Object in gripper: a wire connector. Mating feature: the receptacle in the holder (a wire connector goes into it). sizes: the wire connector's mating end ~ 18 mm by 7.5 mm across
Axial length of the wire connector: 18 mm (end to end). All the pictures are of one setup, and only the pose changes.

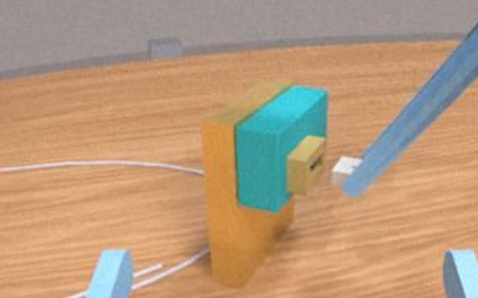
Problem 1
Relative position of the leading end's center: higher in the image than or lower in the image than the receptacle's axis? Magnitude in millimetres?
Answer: 0 mm
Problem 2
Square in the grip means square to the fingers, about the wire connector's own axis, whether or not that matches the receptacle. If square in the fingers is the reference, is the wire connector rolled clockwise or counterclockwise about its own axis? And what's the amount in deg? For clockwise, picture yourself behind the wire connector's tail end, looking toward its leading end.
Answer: 0°
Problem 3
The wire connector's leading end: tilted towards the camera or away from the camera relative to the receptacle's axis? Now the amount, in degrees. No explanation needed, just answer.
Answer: 0°
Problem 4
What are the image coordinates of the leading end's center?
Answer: [336, 169]
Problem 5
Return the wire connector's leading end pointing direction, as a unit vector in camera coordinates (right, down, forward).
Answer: [-0.93, -0.17, 0.33]
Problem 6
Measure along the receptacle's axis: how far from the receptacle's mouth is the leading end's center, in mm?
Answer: 11 mm

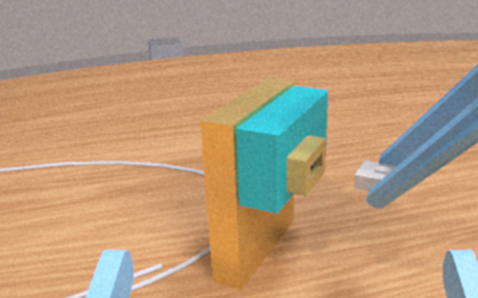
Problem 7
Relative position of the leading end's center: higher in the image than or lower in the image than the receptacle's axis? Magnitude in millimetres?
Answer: 0 mm
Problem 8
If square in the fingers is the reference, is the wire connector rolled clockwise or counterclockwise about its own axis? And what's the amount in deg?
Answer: clockwise, 24°
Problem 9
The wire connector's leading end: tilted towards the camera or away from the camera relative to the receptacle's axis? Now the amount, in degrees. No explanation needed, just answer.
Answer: 0°
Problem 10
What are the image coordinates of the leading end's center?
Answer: [358, 173]
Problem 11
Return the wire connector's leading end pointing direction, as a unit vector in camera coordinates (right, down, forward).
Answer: [-0.93, -0.18, 0.33]
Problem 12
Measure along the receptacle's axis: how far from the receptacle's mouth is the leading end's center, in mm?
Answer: 23 mm

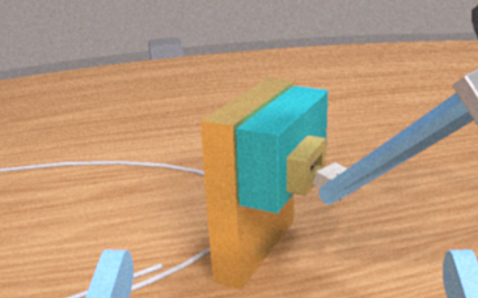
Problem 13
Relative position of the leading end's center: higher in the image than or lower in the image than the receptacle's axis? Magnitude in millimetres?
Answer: lower, 3 mm
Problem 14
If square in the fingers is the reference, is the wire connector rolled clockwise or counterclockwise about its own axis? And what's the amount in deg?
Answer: clockwise, 4°
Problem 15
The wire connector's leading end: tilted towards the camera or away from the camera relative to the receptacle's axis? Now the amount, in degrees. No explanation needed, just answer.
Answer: away, 10°
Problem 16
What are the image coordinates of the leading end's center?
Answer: [324, 172]
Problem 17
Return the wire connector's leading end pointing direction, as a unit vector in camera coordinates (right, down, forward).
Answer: [-0.77, -0.45, 0.45]
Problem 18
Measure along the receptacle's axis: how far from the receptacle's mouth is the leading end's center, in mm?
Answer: 3 mm
